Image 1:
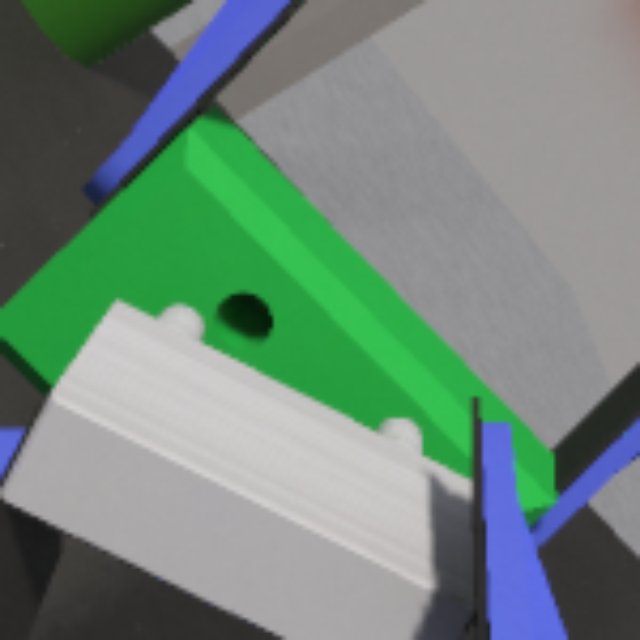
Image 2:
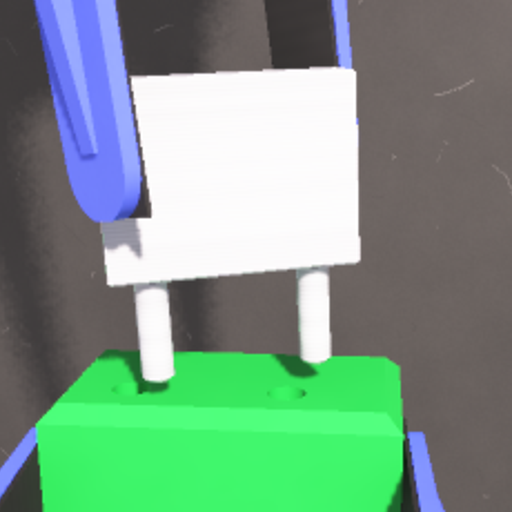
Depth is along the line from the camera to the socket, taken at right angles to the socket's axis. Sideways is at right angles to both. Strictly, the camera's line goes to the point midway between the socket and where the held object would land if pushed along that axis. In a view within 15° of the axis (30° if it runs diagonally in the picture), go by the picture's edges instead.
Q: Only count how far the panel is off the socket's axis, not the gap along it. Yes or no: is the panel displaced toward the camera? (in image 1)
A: Yes

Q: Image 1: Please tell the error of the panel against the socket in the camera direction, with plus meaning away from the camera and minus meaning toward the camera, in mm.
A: -1.8 mm

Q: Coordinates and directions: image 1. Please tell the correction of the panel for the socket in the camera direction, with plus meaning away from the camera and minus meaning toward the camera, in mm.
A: +1.8 mm

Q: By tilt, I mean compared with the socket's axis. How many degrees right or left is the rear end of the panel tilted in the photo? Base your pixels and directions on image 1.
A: 3° right.

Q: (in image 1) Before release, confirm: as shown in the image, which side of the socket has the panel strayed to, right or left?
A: Left

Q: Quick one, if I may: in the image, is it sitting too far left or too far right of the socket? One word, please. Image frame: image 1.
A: left

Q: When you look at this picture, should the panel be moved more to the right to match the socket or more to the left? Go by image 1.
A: right

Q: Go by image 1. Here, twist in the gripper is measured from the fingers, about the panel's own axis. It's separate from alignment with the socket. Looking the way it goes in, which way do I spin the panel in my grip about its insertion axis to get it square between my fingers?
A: Counterclockwise

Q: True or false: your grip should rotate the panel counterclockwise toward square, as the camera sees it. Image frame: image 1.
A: True

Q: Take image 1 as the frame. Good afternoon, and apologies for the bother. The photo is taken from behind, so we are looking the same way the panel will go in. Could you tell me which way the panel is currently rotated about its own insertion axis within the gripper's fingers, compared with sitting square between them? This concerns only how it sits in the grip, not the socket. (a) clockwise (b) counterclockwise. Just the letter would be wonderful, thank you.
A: a

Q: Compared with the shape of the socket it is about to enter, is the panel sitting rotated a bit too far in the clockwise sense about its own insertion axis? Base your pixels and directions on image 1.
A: No

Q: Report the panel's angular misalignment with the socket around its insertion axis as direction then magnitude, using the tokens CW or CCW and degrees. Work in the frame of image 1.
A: CCW 18

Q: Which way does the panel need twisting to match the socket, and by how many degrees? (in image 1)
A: Clockwise, 18°
